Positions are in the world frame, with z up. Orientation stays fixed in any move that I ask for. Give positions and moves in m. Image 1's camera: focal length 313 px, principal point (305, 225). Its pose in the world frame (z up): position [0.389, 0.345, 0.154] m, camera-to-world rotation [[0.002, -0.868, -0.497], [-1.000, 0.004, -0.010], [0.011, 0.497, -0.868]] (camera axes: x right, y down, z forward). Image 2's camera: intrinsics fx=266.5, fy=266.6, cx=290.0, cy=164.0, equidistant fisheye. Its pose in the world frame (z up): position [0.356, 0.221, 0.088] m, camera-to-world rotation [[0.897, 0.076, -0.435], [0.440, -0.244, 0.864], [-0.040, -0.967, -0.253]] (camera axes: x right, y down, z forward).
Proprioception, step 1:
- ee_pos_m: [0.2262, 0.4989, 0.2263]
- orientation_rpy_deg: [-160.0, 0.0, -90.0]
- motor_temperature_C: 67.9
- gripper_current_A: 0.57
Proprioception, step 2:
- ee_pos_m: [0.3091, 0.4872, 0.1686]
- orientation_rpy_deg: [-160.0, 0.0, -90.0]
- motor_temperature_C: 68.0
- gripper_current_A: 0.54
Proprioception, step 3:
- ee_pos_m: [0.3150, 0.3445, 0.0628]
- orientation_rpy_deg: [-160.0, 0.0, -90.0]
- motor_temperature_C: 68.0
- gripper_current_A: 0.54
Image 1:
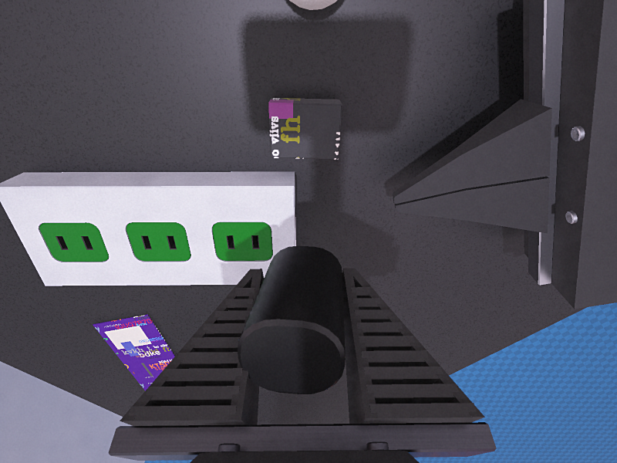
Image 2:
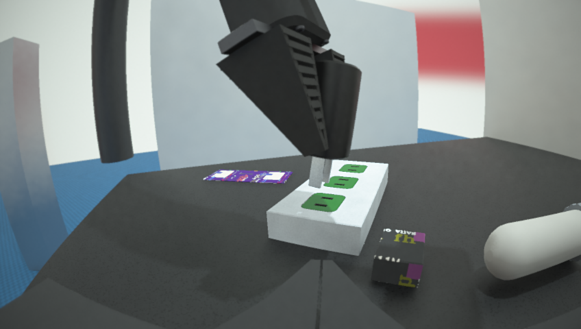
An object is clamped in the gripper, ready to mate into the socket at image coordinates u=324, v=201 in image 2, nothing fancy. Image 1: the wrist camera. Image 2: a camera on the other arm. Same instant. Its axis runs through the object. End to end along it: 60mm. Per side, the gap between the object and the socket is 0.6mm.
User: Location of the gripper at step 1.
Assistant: [0.2262, 0.4989, 0.2263]
